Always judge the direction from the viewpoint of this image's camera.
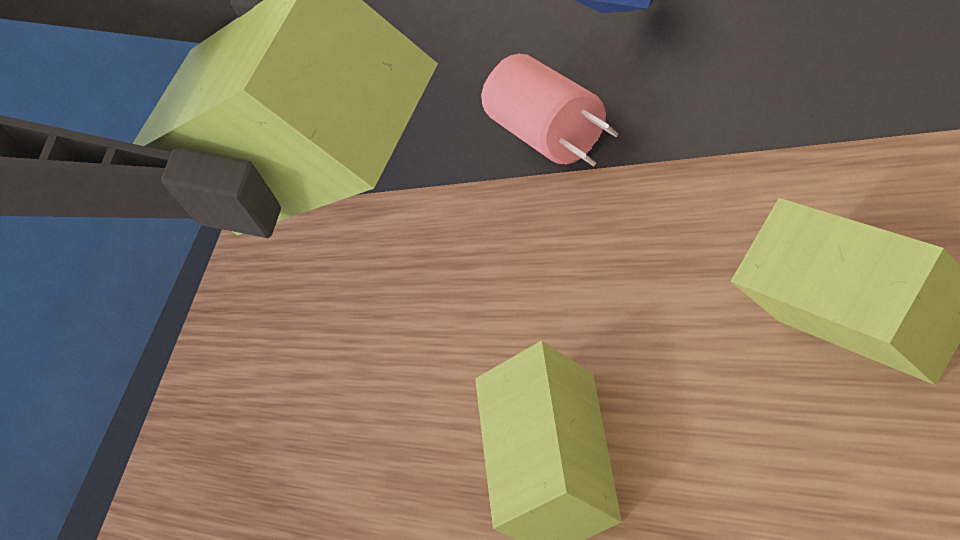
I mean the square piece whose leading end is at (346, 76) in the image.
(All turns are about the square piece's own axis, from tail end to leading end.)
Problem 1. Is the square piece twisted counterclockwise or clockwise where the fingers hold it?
Clockwise
